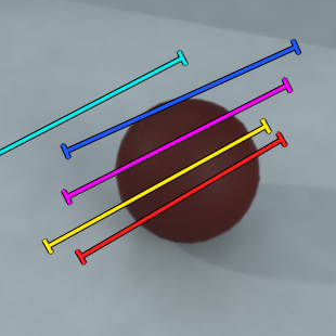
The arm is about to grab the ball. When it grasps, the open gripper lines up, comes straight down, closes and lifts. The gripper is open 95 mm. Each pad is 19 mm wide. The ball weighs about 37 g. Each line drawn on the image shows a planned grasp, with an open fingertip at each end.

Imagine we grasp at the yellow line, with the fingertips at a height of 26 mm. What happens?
It's held firmly, and lifts cleanly.
